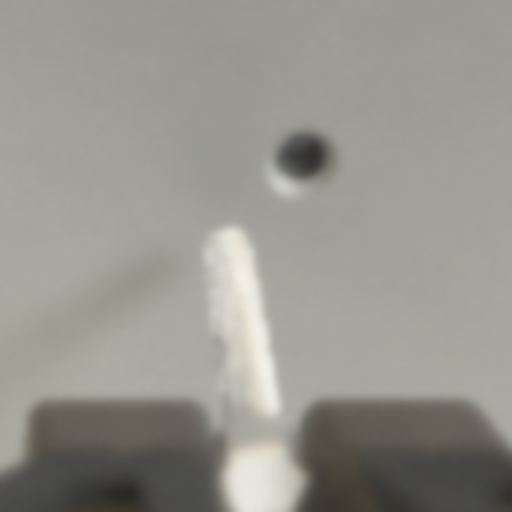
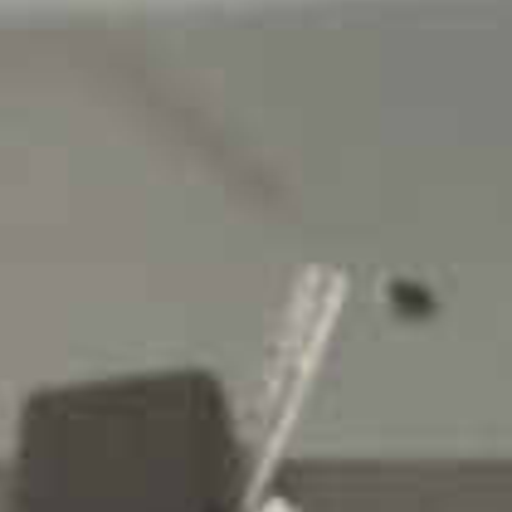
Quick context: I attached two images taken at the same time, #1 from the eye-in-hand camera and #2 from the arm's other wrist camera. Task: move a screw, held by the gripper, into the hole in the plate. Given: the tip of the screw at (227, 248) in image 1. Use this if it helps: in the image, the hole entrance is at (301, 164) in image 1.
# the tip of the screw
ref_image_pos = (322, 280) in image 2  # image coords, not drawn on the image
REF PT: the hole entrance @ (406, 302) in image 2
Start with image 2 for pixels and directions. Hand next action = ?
Shift the screw 5.8 mm to the right and 2.4 mm further from the camera. Then slide it straight in.
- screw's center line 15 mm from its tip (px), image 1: (248, 395)
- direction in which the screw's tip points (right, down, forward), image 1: [0.00, -0.70, 0.71]
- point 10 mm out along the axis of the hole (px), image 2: (364, 417)
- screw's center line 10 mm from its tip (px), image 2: (273, 396)
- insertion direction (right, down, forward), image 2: [0.35, -0.64, 0.69]
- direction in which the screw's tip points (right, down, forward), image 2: [0.35, -0.64, 0.69]
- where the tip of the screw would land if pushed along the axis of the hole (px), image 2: (334, 249)
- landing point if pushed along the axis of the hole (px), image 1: (224, 224)
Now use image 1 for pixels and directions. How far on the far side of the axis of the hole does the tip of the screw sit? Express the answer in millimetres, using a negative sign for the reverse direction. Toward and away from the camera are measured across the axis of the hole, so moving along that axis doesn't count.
+3.1
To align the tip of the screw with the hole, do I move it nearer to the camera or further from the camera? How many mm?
3.1 mm nearer
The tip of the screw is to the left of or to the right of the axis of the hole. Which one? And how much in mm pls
5.5 mm left
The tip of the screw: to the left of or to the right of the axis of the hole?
left
